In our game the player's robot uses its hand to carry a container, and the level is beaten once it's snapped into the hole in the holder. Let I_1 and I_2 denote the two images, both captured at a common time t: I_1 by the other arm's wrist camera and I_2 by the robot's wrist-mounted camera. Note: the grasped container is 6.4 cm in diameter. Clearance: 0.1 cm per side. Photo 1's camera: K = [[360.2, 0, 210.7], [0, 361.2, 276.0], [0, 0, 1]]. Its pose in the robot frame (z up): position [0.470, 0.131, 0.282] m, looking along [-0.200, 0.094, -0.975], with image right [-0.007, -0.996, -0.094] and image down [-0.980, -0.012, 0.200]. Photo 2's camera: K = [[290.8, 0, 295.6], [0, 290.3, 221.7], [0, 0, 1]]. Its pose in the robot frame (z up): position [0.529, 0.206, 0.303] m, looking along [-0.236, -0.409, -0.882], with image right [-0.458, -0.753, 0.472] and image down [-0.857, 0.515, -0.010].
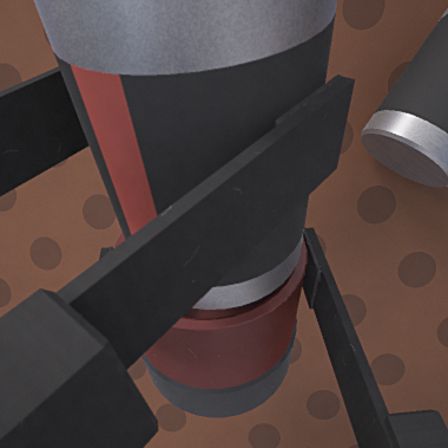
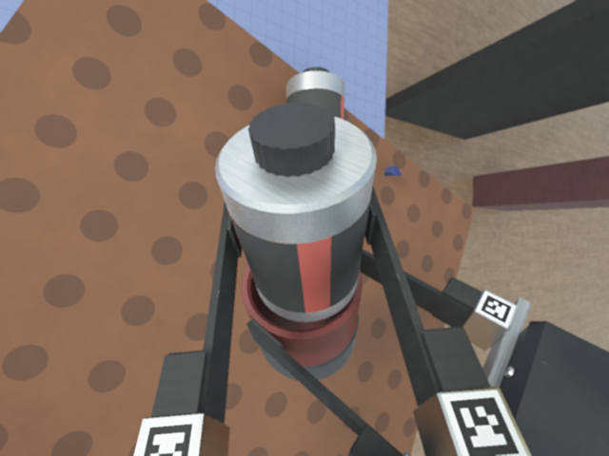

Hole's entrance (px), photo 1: x=208, y=247
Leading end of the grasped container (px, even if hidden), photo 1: x=216, y=244
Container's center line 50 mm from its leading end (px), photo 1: x=202, y=119
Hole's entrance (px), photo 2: x=300, y=278
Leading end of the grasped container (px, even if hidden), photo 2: x=306, y=274
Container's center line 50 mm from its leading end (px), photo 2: x=301, y=222
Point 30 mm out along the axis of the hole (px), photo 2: x=297, y=249
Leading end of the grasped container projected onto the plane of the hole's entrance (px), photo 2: x=306, y=276
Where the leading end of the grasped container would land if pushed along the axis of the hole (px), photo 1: x=217, y=249
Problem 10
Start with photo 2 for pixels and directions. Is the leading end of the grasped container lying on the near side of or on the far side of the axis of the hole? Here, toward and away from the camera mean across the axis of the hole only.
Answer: Far side
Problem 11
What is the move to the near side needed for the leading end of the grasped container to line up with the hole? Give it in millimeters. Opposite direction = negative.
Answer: +1
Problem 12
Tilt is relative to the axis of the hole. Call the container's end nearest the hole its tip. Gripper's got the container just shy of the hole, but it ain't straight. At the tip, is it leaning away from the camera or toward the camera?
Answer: Away
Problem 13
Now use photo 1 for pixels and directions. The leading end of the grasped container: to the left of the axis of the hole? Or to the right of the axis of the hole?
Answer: Right
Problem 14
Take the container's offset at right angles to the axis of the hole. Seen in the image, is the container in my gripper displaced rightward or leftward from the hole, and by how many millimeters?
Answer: Rightward, 3 mm
